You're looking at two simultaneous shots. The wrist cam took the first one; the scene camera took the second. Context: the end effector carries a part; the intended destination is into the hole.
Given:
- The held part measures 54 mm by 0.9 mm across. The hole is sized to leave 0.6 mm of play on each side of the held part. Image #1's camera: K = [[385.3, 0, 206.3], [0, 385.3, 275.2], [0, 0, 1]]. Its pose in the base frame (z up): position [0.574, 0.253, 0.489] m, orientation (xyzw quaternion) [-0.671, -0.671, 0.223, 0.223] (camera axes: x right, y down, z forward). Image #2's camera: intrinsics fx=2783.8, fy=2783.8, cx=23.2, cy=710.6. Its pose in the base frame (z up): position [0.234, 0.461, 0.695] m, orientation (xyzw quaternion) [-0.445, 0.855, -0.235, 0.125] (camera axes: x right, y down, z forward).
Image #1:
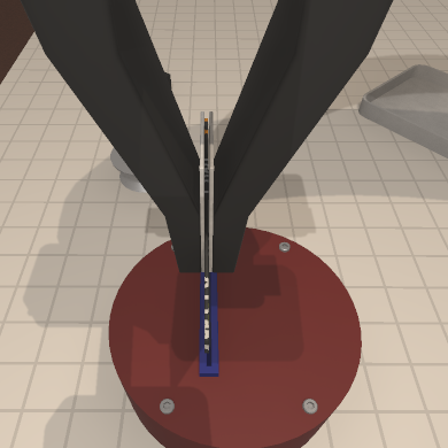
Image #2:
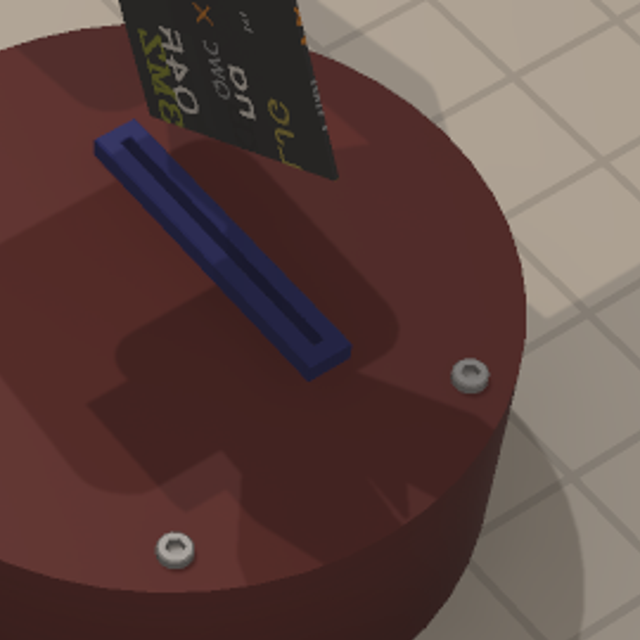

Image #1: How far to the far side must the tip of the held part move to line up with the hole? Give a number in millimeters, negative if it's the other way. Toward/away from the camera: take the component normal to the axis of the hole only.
-3.0
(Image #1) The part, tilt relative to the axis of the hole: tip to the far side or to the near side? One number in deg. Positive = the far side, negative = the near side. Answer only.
29
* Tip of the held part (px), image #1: x=208, y=277
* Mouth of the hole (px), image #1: x=208, y=313
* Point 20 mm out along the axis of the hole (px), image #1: x=208, y=290
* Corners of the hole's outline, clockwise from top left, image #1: x=206, y=269, x=210, y=269, x=211, y=365, x=206, y=365
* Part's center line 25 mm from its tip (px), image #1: x=208, y=269
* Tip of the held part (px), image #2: x=240, y=147
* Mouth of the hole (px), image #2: x=220, y=238
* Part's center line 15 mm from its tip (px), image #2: x=218, y=62
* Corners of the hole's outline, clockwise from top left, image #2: x=121, y=142, x=131, y=137, x=323, y=337, x=313, y=343
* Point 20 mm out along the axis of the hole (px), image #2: x=226, y=158
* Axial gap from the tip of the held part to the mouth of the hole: 25.4 mm
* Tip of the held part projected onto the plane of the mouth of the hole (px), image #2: x=231, y=248
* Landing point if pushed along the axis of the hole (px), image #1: x=208, y=307
